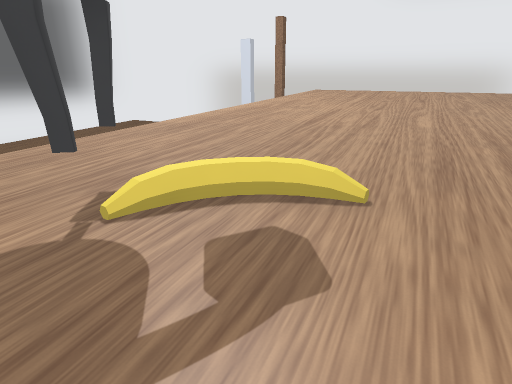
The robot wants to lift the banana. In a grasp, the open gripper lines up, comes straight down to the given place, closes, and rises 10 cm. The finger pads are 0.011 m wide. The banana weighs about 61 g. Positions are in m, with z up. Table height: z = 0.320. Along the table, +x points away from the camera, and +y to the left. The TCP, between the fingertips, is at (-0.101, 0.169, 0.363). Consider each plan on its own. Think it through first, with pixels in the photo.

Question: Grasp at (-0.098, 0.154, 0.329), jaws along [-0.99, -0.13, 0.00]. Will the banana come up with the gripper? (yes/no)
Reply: Open fingertips: (134, 168) and (105, 207)
Their height above the table: 0.009 m
Way in: clear.
The fingers overlap it by 0.005 m from their tips.
They meet a corner or a slope.
That's too steep for friction to hold.
Answer: no

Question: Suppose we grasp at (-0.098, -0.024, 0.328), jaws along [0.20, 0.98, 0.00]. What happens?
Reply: Open fingertips: (325, 182) and (450, 189)
Their height above the table: 0.008 m
Way in: a finger hits the banana at (320, 164).
Answer: A finger hits the banana on the way in.

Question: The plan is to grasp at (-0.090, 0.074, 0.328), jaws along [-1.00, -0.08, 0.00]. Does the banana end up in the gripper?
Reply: Open fingertips: (239, 167) and (245, 204)
Their height above the table: 0.008 m
Way in: clear.
The fingers overlap it by 0.016 m from their tips.
Width at the pads: 0.027 m
Once gripped, the pads press on it head-on.
Weight: about 61 g
Center of mass: (238, 180), 0.008 m horizontally from the middle of where it's gripped
The pads can hold that.
Answer: Yes
